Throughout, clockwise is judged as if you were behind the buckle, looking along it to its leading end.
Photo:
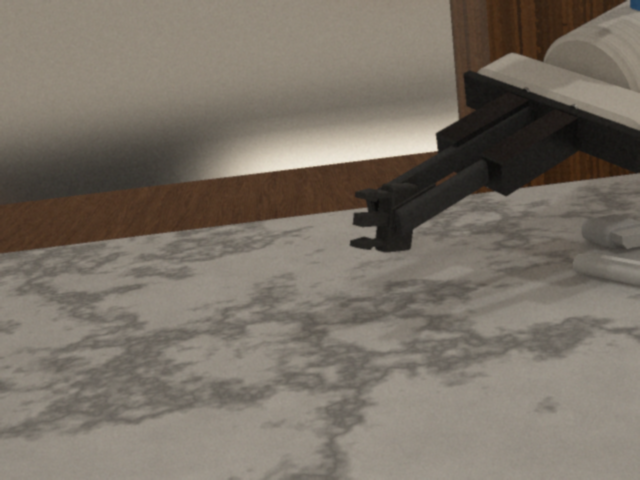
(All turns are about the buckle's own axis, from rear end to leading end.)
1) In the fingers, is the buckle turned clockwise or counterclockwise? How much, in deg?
11° clockwise
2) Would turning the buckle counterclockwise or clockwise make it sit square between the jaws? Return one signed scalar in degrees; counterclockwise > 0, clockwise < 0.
11
